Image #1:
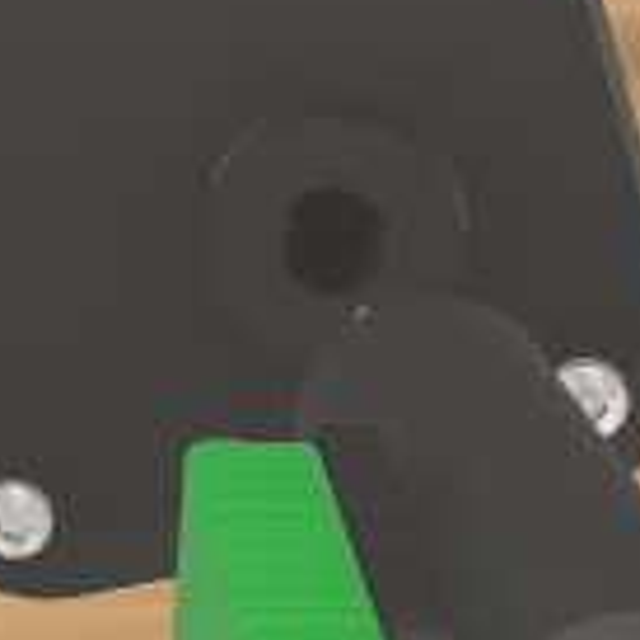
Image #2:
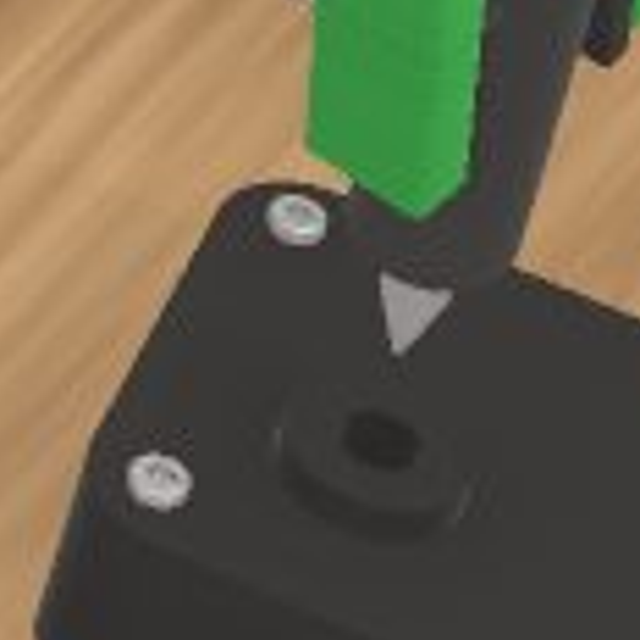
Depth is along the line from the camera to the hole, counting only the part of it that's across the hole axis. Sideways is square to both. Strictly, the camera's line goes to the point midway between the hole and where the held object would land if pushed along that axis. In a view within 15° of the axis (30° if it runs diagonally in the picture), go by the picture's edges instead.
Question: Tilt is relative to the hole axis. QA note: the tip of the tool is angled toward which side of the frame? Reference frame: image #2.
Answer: Right
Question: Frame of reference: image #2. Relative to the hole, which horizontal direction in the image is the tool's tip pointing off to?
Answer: Right
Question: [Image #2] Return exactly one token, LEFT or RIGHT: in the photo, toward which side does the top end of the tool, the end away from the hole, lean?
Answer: LEFT
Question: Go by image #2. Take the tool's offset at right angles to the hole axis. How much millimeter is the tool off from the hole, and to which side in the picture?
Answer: 0.9 mm to the left
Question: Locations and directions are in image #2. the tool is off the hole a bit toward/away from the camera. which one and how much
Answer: toward, 2.0 mm
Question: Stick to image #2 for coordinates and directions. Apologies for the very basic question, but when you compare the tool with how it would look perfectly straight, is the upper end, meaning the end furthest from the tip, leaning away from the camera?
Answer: No
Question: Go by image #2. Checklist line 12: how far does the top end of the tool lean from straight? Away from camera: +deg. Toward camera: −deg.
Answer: -14.2°
